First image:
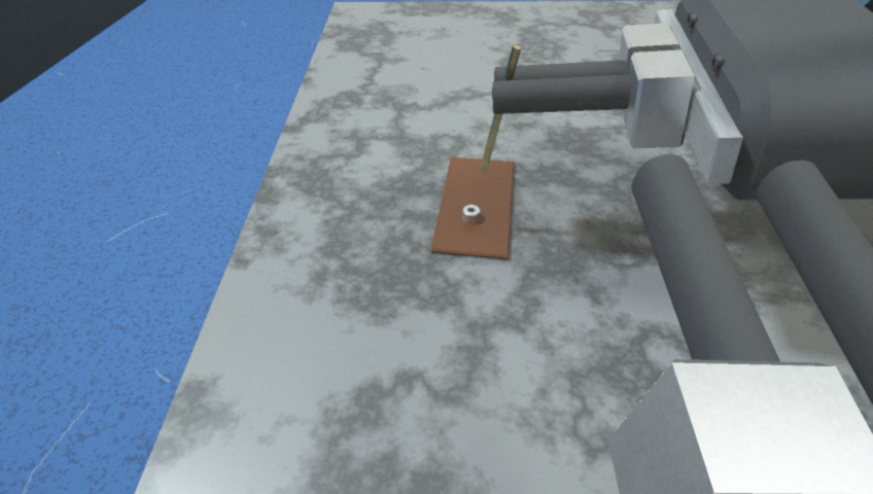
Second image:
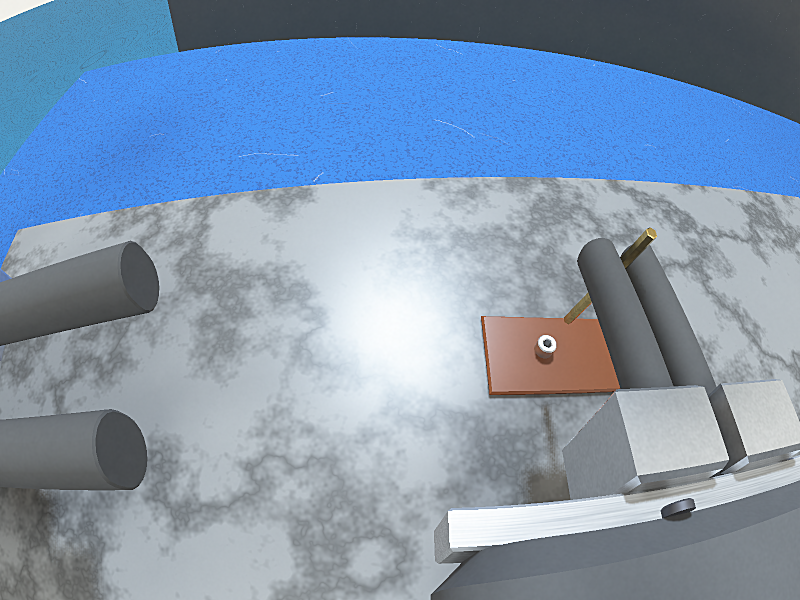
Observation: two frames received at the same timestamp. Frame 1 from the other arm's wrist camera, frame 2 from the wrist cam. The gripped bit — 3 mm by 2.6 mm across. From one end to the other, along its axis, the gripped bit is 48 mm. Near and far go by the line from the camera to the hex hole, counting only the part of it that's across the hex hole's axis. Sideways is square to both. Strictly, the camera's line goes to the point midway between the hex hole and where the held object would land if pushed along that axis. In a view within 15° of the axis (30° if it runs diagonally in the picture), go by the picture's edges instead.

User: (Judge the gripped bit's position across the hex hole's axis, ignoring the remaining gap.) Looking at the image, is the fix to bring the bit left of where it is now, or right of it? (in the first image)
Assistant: The fix is to bring it left.
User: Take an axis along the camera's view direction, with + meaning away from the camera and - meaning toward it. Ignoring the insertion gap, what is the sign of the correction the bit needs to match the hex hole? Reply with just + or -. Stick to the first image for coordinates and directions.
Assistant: +
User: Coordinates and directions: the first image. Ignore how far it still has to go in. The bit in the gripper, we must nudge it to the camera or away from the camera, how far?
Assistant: Away from the camera, 1.7 mm.
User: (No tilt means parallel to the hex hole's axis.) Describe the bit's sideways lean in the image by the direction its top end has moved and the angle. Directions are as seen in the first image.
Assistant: Right, 10°
